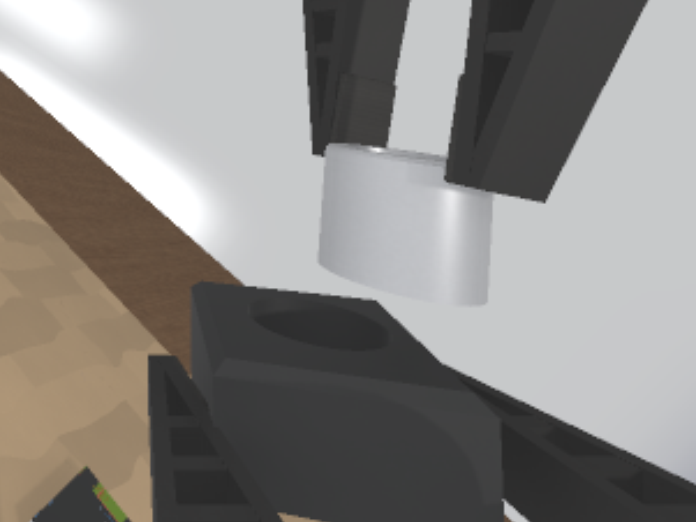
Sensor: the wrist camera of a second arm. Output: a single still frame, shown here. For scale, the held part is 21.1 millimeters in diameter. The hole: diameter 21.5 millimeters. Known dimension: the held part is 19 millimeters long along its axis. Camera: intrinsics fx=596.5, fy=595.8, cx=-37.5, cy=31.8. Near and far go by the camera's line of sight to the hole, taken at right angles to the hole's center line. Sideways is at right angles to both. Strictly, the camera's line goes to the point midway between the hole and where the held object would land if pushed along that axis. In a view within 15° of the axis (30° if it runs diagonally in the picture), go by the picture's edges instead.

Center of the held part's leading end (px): (396, 278)
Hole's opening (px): (315, 321)
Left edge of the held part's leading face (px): (317, 260)
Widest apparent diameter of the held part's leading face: 174 px
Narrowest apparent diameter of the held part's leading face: 30 px
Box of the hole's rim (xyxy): [247, 297, 392, 350]
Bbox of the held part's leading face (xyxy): [318, 255, 487, 306]
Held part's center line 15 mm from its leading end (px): (403, 180)
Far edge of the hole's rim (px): (318, 302)
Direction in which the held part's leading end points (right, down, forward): [-0.10, 0.99, -0.06]
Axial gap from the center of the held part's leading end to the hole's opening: 11.4 mm
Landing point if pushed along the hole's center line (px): (399, 354)
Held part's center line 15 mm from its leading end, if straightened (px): (394, 179)
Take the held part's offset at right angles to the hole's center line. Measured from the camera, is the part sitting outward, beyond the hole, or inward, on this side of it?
Inward
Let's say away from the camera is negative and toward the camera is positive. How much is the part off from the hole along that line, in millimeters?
+6.6 mm
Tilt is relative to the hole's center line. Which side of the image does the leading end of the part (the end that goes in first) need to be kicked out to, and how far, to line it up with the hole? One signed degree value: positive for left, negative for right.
-4°
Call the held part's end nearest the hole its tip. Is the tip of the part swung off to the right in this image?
No.
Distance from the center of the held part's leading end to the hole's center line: 13.1 mm
